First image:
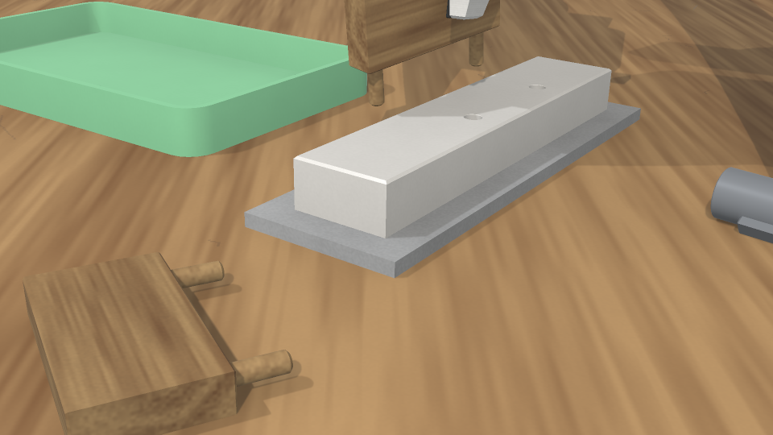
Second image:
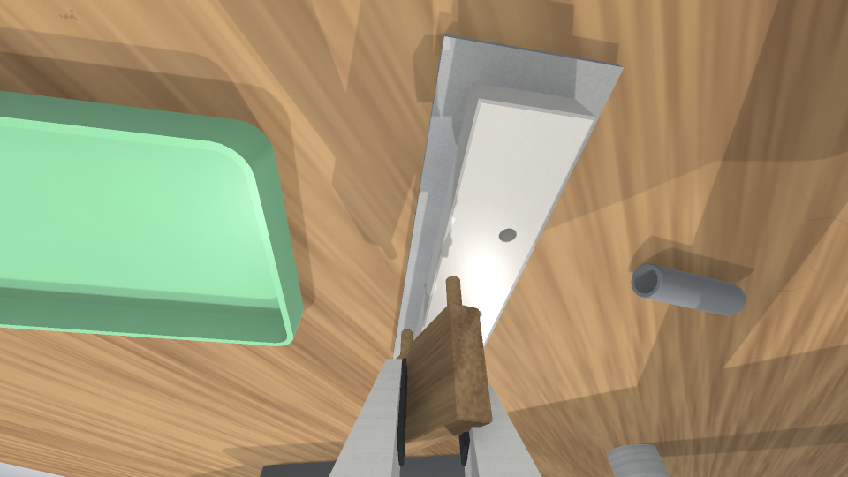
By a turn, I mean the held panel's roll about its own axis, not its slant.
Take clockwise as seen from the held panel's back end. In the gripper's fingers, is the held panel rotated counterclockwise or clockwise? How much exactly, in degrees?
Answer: clockwise, 23°

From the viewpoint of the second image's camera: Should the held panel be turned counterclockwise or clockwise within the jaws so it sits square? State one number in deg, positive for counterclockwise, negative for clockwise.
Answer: 23

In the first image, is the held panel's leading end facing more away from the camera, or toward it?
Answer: away
